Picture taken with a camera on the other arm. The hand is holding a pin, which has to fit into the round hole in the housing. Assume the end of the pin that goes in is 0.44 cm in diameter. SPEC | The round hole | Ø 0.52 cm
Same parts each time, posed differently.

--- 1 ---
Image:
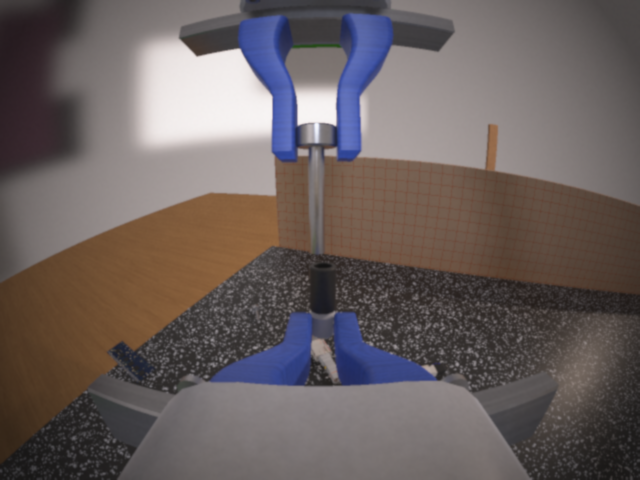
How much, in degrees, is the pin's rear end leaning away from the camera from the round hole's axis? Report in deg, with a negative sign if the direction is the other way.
0
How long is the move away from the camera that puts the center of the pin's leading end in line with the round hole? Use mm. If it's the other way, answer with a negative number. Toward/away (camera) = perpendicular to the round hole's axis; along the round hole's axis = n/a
-0.1
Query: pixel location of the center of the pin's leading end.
[317, 252]

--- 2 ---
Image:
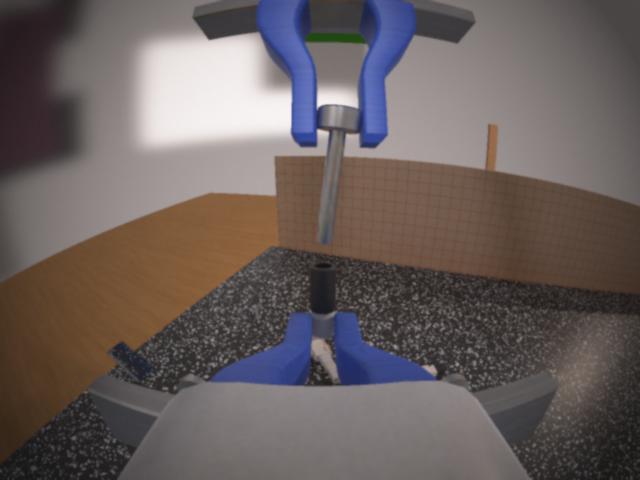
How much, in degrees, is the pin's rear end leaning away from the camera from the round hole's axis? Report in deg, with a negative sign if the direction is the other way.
-5
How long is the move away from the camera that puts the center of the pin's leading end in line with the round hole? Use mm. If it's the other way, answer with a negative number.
+3.0
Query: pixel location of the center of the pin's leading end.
[324, 241]

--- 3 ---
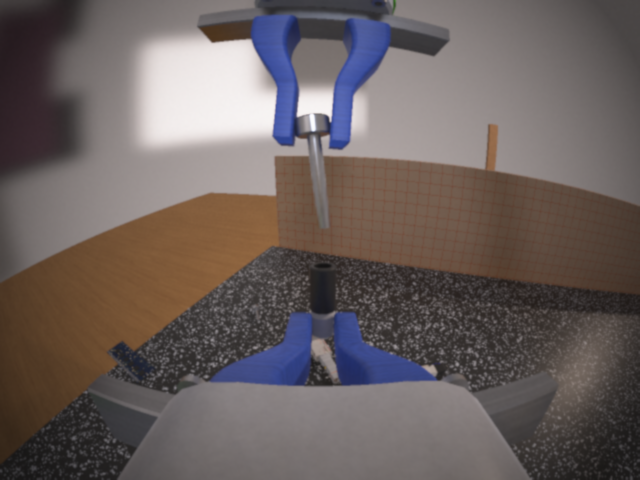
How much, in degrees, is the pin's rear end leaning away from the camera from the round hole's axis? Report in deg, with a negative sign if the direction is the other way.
0
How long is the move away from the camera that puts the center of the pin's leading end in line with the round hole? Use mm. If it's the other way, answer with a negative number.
-10.6
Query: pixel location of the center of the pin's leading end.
[324, 227]

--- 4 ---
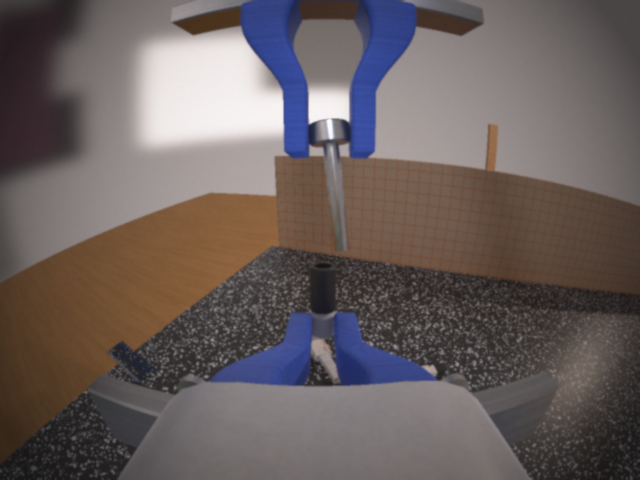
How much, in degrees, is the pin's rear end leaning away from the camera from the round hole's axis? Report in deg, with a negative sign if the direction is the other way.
+1
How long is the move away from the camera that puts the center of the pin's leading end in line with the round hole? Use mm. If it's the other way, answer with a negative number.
+0.5
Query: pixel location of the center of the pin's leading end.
[341, 249]

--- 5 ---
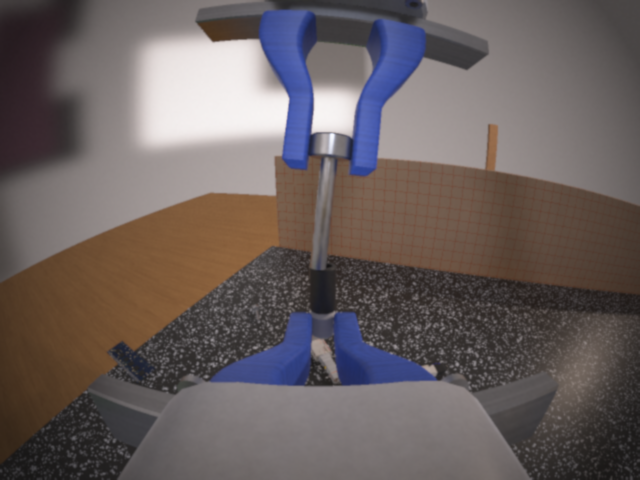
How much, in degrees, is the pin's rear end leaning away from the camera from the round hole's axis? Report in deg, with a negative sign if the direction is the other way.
+1
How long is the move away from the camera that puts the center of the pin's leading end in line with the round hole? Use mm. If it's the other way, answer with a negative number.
+4.0
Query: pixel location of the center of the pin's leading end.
[317, 267]

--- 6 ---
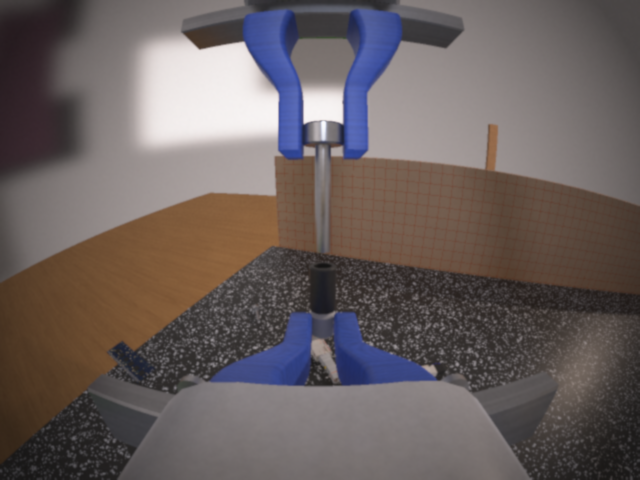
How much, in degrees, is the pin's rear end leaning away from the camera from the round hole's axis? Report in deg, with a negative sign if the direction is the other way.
0
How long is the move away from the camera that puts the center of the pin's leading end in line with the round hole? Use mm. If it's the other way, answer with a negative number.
+0.2
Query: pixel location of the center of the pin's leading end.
[322, 250]

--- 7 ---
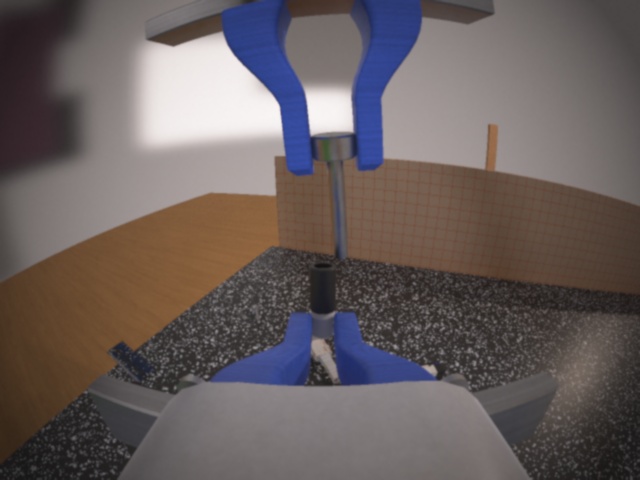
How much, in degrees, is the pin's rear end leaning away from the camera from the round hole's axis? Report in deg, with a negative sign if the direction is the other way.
-17
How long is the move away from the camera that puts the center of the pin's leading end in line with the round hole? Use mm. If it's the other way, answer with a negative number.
-3.6
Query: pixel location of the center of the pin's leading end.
[340, 255]

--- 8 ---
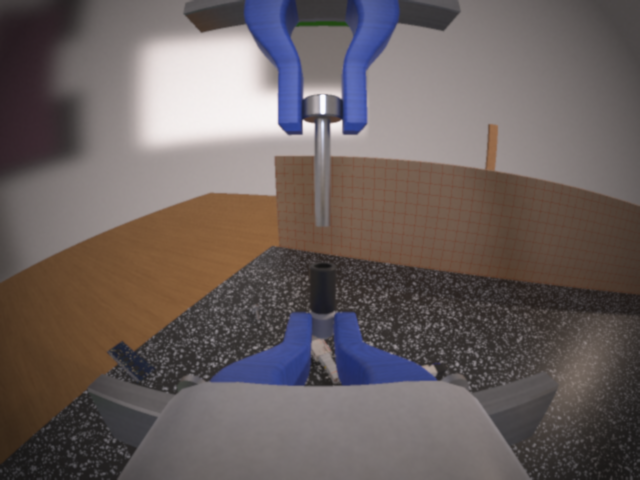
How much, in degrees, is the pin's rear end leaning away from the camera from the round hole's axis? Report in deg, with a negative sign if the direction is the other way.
0
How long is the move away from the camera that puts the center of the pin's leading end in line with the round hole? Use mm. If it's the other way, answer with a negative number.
0.0
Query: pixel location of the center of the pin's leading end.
[322, 225]
